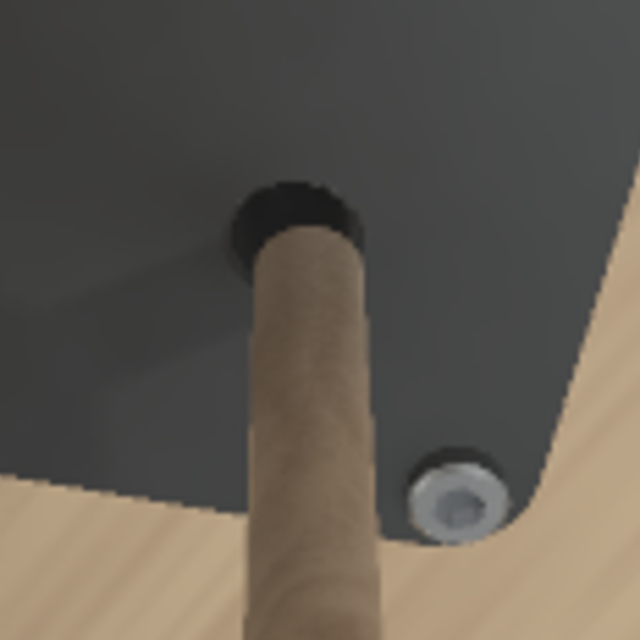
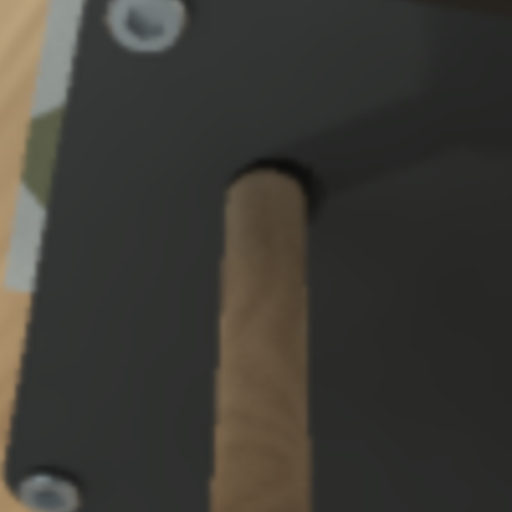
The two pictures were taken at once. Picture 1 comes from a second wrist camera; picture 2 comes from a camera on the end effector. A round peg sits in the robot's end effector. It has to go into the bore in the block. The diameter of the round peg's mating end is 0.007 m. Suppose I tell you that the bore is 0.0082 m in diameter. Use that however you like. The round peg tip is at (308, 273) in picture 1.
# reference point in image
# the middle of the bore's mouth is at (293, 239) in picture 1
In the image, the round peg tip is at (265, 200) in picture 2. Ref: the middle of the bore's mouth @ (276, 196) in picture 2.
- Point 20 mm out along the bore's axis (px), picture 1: (290, 468)
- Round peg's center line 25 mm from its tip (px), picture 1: (312, 565)
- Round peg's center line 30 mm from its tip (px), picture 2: (261, 459)
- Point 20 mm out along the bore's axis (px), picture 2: (277, 347)
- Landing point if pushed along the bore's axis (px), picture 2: (265, 187)
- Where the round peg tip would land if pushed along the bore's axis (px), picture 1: (308, 253)
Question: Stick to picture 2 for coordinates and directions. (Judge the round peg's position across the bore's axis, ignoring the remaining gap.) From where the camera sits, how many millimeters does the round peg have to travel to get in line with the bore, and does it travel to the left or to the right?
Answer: 1.0 mm, to the right
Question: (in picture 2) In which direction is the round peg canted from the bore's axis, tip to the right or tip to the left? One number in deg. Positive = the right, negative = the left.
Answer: 1
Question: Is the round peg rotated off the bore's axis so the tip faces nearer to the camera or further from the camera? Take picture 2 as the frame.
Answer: Nearer
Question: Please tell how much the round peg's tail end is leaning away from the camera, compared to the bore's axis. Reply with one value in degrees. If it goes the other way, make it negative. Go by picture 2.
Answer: 3
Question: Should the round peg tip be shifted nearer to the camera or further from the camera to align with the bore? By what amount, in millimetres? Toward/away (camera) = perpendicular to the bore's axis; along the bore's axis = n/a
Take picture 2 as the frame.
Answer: Further, 1.1 mm
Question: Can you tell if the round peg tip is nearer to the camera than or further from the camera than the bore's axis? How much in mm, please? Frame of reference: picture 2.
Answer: Nearer, 1.1 mm
